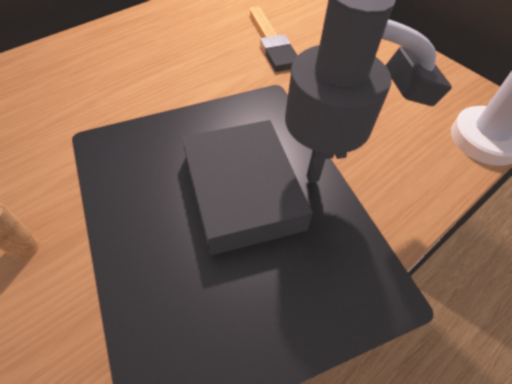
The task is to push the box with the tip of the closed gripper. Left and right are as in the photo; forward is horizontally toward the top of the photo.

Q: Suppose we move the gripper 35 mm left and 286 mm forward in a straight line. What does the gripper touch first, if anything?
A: The paintbrush
